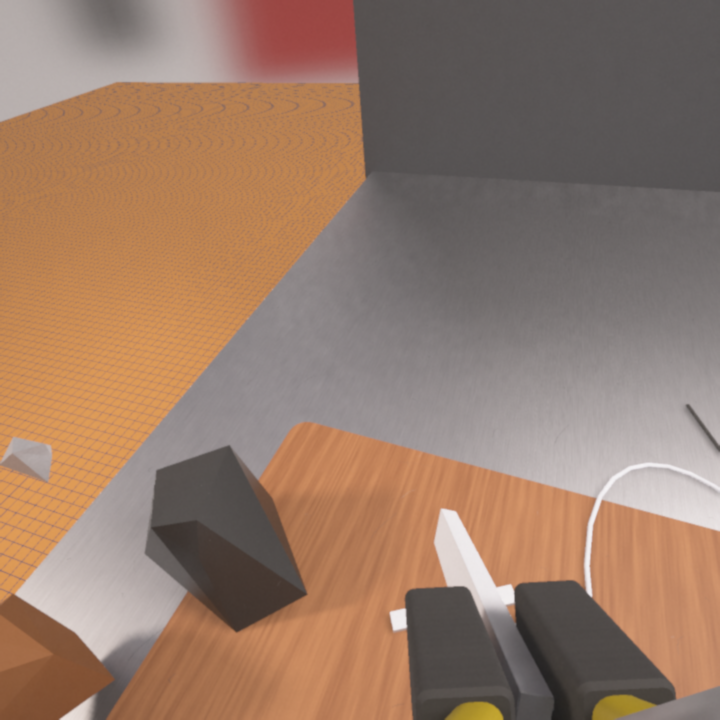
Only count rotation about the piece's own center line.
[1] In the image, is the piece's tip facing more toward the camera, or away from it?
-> Away
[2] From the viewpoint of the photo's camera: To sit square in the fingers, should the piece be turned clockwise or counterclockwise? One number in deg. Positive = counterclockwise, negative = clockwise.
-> 14.9
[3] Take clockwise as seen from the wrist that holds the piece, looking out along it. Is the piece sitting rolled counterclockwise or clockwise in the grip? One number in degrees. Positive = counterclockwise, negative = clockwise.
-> -14.9
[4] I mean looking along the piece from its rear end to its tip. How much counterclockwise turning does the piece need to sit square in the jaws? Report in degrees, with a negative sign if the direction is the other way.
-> 14.9
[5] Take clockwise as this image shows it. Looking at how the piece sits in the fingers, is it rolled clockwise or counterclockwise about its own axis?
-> Clockwise
